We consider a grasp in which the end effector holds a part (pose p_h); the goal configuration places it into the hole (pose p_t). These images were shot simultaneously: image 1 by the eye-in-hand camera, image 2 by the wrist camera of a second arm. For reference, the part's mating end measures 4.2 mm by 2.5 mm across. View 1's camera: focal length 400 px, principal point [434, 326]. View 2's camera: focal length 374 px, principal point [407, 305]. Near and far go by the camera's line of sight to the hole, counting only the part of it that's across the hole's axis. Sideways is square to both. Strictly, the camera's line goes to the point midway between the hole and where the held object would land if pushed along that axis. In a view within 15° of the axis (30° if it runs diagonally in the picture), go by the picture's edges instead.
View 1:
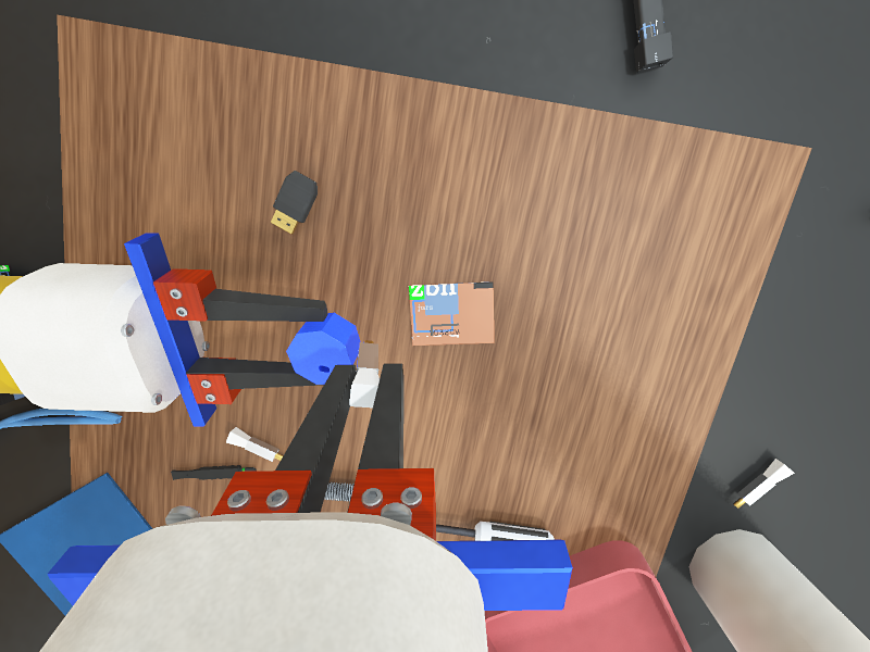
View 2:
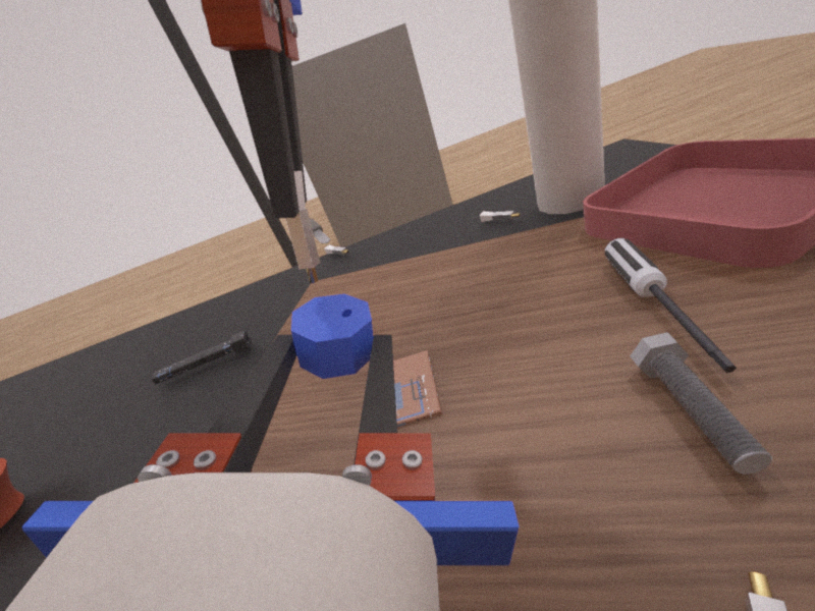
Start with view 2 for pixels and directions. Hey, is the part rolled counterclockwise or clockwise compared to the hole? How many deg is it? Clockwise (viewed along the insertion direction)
Hard to tell from this view: somewhere between 16° clockwise and 12° counterclockwise. I'd look again from closer, or from another side.
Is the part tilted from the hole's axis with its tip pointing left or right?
Right
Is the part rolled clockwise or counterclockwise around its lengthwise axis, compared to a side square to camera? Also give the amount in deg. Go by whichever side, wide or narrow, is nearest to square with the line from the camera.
Unclear from this view: probably between 46° clockwise and 12° clockwise. I'd look again from closer, or from another side.
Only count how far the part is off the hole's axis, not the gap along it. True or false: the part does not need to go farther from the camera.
True
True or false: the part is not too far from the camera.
False
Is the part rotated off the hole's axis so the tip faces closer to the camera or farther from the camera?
Closer
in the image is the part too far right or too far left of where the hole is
too far left
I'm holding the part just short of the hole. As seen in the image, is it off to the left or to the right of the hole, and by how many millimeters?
To the left, 9.8 mm
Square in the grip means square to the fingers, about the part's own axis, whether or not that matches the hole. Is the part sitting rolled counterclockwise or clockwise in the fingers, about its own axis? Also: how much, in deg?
Can't tell exactly from this view: probably between 32° clockwise and 4° clockwise. I'd look again from closer, or from another side.
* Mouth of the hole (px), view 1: [324, 369]
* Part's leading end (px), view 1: [368, 343]
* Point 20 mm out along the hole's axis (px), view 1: [306, 399]
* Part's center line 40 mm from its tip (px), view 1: [365, 395]
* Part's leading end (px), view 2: [314, 281]
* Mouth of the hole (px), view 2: [346, 312]
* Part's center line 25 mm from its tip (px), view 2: [297, 216]
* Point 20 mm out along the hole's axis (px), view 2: [340, 260]
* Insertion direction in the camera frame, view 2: [0.02, 0.83, 0.56]
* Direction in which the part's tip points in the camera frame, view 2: [0.16, 0.92, 0.35]
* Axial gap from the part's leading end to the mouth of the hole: 0.6 mm
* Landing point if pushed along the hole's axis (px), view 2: [314, 283]
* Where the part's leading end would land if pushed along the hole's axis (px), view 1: [369, 342]
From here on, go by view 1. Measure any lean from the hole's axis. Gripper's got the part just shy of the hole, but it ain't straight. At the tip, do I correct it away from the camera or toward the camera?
Toward
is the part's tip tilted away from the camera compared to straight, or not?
yes
